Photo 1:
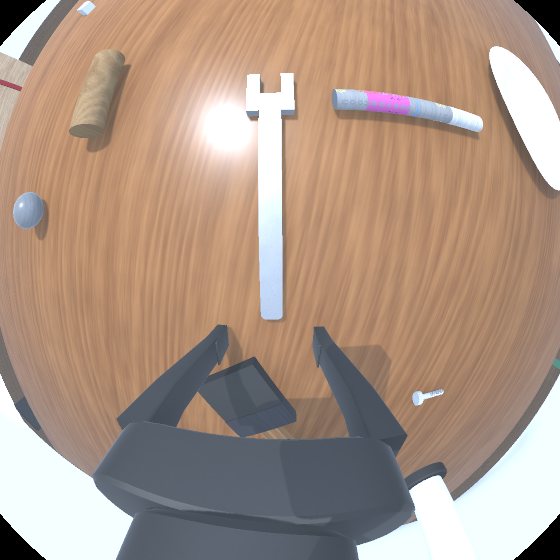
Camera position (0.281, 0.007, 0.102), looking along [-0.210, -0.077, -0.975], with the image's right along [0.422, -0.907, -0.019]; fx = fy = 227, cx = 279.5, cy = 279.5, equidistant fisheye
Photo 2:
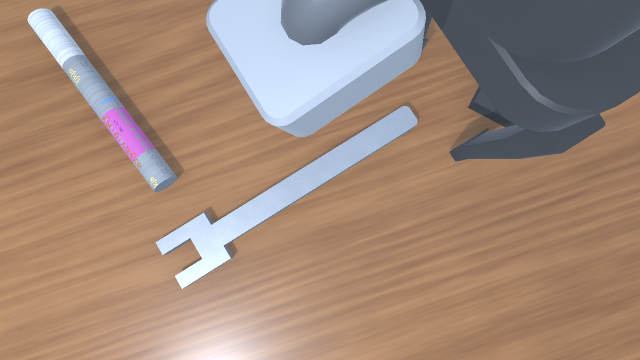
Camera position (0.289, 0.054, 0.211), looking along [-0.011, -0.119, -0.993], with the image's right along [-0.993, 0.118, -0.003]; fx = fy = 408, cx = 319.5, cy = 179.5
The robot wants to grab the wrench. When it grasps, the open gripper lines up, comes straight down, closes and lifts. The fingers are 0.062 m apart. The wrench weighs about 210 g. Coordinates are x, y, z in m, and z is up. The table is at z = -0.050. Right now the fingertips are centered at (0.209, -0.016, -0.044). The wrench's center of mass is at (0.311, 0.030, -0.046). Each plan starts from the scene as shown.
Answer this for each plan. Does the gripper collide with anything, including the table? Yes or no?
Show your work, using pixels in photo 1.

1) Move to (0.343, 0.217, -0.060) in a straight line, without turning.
Path of the gripper's tip: (270, 336) to (115, 98)
Height above the table: 0.006 m to -0.010 m
After 0.039 m, a finger hits the wrench at (282, 307).
Answer: Yes

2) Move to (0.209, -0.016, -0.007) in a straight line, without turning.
Path of the gripper's tip: (270, 336) to (266, 365)
Height above the table: 0.006 m to 0.043 m
Nothing is in the way.
Answer: No

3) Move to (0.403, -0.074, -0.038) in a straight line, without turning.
Path of the gripper's tip: (270, 336) to (446, 142)
Height above the table: 0.006 m to 0.012 m
After 0.039 m, a finger hits the wrench at (260, 287).
Answer: Yes
